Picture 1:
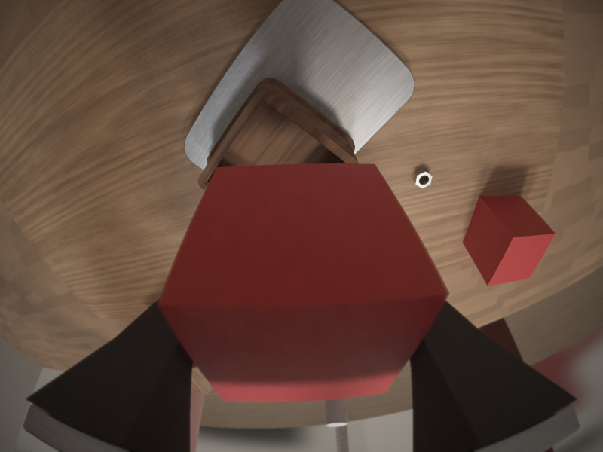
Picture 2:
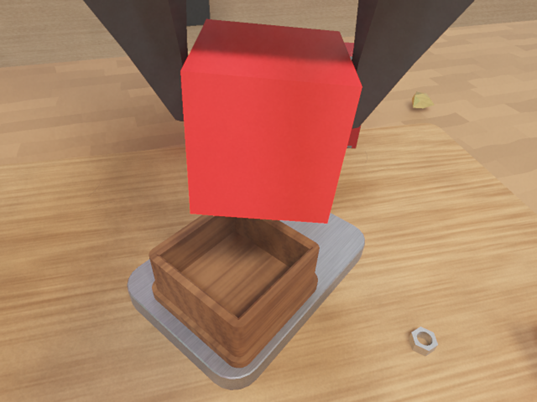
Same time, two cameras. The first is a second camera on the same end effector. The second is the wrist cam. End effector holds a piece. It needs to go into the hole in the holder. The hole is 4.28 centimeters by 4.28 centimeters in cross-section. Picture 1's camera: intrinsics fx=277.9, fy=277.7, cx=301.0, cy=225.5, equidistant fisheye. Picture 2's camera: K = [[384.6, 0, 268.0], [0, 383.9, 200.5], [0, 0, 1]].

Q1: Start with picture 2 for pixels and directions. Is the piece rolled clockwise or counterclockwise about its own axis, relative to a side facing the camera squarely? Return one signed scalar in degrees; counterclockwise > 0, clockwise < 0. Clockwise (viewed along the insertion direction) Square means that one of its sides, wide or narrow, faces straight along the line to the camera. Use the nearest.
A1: 1

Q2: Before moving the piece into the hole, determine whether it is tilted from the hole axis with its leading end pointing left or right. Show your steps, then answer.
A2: Leading end at [261, 177]
30 mm back along its center line: [268, 95]
If it were straight, that would be at [264, 95]
The difference has a component of 4.4 px right
At about 3.44 px/mm, that's 4.4 / 3.44 = 1.3 mm
Its tail end leans asin(1.3 / 30) = 2° that way, so its leading end points left
=> left

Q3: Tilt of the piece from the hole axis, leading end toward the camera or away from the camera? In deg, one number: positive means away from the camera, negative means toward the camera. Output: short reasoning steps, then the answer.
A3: Leading end at [261, 177]
30 mm back along its center line: [268, 95]
If it were straight, that would be at [264, 95]
The difference has a component of 0.7 px away from the camera
At about 1.56 px/mm, that's 0.7 / 1.56 = 0.4 mm
Its tail end leans asin(0.4 / 30) = 1° that way, so its leading end points toward the camera
=> -1
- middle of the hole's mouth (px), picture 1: [275, 173]
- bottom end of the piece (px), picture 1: [297, 228]
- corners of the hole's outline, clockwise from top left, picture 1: [262, 101], [349, 166], [285, 231], [206, 182]
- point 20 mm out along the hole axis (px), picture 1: [271, 199]
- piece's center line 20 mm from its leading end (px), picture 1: [299, 279]
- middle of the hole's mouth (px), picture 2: [235, 250]
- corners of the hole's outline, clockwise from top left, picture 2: [159, 253], [234, 200], [310, 247], [238, 316]
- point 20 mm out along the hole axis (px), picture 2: [235, 214]
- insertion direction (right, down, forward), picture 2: [-0.04, 0.75, 0.66]
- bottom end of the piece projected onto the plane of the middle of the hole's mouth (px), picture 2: [258, 249]
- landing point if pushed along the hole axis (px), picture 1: [297, 171]

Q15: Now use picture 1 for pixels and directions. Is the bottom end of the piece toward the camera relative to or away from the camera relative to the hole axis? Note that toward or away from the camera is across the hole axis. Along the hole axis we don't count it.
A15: toward

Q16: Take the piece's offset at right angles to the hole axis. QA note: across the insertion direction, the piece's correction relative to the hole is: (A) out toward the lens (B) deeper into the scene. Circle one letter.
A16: B

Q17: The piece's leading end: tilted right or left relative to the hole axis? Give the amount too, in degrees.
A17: 2° left

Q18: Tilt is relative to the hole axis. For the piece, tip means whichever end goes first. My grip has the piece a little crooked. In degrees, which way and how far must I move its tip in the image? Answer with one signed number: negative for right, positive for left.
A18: -2°
